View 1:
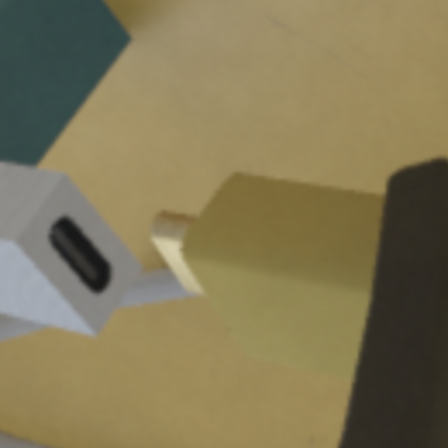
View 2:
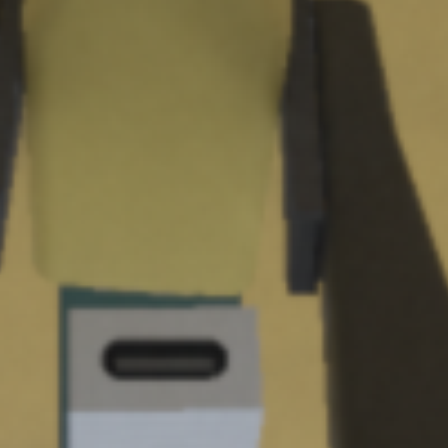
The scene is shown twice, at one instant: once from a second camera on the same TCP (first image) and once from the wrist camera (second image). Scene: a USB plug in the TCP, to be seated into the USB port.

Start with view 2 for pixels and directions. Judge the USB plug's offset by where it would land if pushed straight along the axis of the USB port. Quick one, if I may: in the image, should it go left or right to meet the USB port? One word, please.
right

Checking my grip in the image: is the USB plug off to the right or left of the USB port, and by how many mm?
Left, 1.8 mm

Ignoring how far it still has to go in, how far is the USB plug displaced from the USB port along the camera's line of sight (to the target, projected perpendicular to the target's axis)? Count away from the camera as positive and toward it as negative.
+0.9 mm

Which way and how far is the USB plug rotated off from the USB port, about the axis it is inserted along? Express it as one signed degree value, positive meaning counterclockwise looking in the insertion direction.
-5°

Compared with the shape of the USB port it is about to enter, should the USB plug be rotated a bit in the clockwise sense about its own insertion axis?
No
